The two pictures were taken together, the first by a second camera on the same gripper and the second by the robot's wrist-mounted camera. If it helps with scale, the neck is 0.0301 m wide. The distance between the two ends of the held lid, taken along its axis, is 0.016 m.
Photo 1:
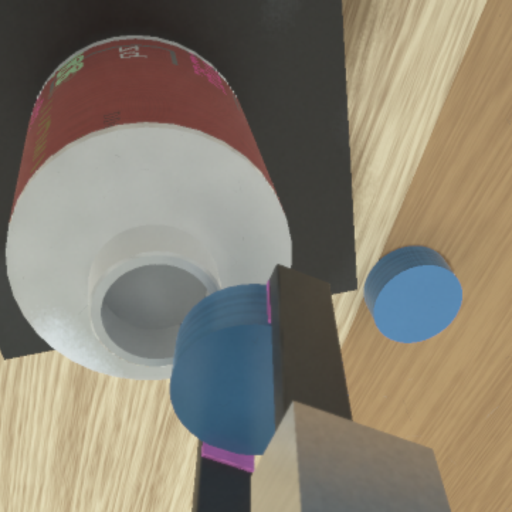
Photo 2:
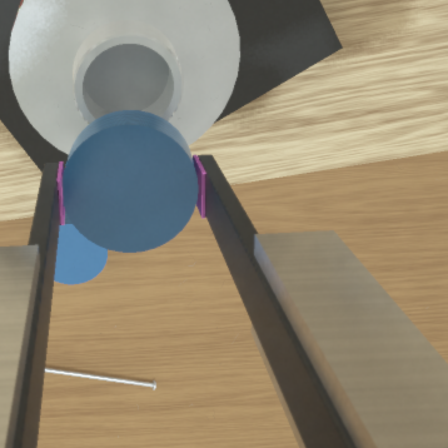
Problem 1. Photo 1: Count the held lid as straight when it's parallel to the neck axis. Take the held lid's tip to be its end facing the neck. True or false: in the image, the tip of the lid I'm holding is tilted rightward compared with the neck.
True

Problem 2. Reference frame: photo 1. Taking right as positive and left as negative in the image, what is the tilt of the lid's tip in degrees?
9°

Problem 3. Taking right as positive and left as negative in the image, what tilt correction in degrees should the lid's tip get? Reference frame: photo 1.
-9°

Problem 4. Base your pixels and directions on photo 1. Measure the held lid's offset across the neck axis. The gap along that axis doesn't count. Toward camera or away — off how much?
11.5 mm away from the camera.

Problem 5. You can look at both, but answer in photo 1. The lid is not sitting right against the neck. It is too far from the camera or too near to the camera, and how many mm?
Too far from the camera, by 11.5 mm.

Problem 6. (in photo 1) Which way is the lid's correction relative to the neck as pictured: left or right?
Left

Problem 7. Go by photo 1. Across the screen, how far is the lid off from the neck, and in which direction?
19.8 mm to the right
